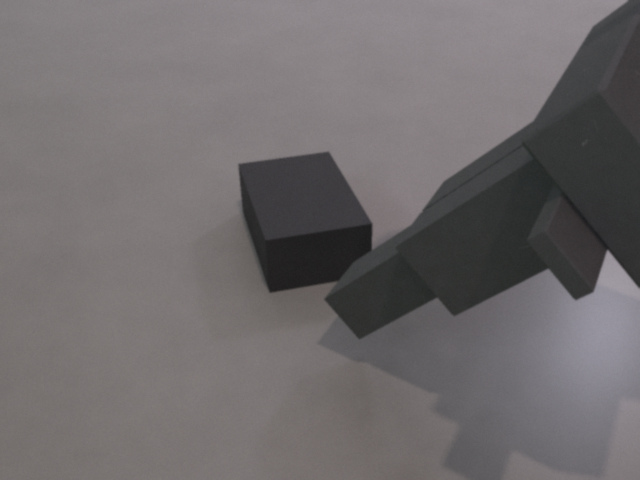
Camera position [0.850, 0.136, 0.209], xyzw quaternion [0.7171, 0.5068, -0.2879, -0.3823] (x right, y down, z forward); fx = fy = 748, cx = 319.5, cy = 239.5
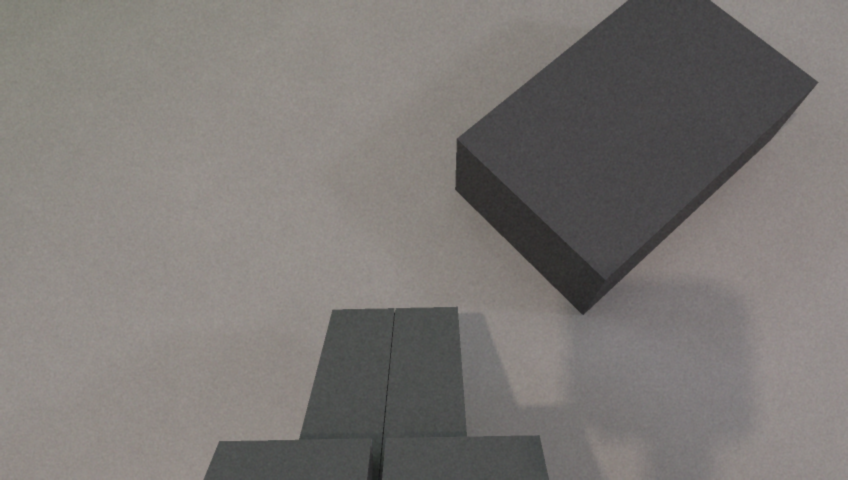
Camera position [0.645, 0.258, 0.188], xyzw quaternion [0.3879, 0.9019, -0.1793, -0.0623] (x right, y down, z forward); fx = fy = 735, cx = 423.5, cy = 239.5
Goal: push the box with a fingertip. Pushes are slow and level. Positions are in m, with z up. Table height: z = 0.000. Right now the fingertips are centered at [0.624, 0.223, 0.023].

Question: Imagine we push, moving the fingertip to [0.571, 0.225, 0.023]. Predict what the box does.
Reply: It slides along with almost no turn.

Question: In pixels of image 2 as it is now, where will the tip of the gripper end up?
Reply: [553, 202]
